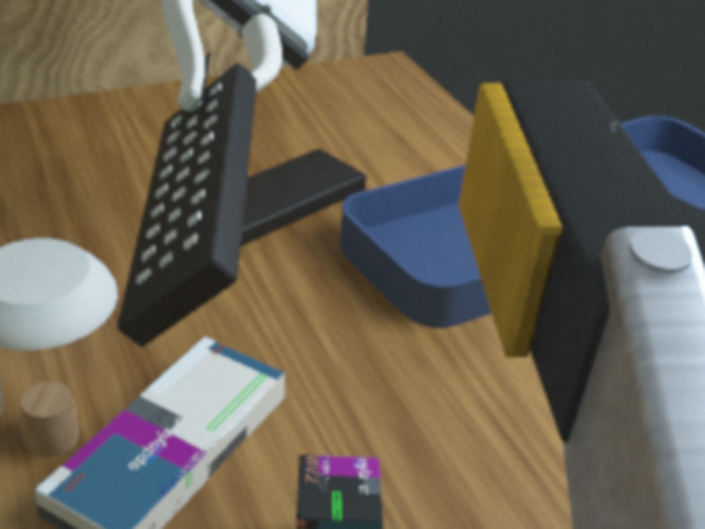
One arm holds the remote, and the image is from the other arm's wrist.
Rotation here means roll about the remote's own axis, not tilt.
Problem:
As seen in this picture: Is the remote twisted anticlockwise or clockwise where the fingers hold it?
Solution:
clockwise
